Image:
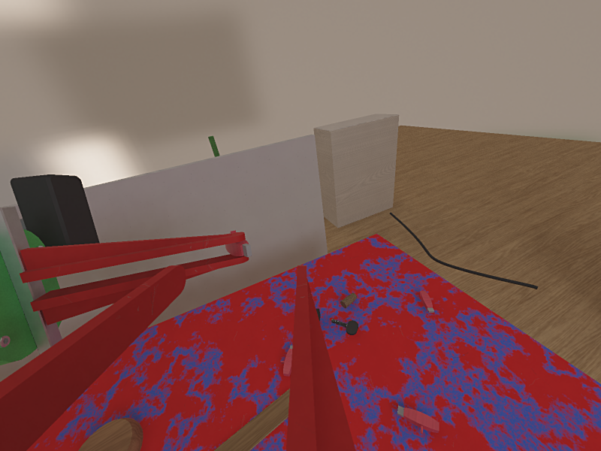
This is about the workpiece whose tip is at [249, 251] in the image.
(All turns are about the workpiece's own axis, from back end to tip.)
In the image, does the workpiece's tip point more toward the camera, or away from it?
Toward
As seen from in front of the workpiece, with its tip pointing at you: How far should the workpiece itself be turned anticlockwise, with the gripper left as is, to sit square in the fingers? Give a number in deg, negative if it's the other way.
0
